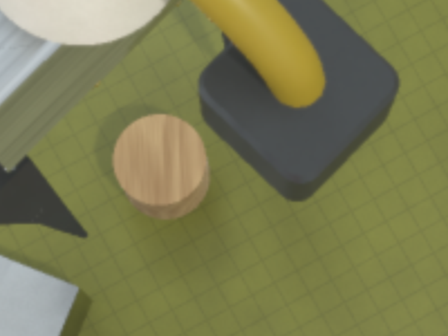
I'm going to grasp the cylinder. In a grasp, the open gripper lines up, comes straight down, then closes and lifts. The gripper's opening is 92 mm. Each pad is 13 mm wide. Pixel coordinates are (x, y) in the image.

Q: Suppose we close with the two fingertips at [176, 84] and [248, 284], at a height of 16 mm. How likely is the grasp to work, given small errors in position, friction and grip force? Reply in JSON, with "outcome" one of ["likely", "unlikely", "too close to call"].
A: {"outcome": "unlikely"}
